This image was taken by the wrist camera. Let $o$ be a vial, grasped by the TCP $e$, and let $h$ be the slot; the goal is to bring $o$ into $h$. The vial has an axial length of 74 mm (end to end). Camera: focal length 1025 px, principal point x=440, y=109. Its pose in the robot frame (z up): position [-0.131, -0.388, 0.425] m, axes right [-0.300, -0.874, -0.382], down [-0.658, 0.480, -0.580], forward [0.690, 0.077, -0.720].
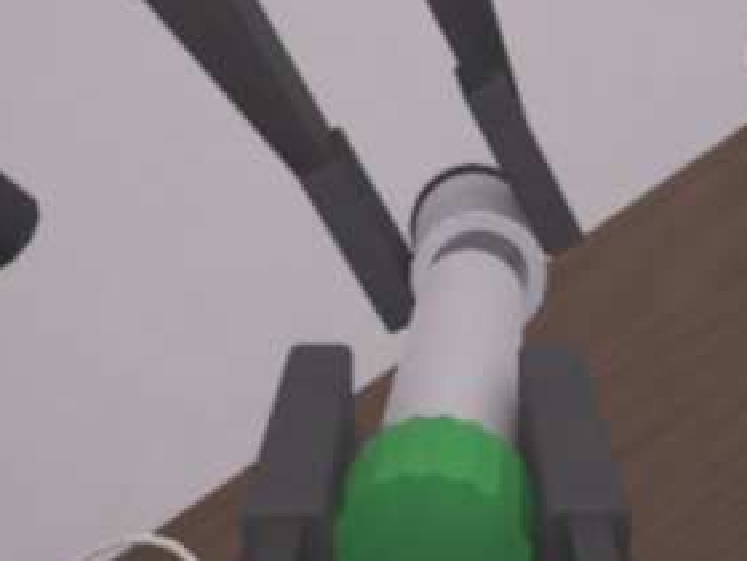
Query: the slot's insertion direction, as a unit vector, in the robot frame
[0.78, 0.00, -0.62]
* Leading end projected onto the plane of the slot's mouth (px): x=469, y=275
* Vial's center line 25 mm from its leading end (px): x=461, y=360
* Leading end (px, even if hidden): x=471, y=296
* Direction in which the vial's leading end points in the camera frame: [0.09, -0.23, 0.97]

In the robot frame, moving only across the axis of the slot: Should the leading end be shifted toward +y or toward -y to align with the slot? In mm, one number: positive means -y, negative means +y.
+1.4
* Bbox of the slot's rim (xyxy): [429, 230, 528, 325]
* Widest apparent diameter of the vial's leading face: 93 px
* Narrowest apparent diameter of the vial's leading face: 86 px
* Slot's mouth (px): x=478, y=278

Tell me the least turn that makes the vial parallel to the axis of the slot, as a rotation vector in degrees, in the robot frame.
[4, 1, 5]

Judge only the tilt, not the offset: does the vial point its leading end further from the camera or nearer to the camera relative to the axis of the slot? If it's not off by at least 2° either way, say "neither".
Nearer

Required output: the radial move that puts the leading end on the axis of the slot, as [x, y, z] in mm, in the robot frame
[-0.8, -1.4, -1.0]

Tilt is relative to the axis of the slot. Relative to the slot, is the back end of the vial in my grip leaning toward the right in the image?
No

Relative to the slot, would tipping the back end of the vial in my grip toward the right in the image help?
Yes
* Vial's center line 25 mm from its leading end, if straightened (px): x=475, y=350
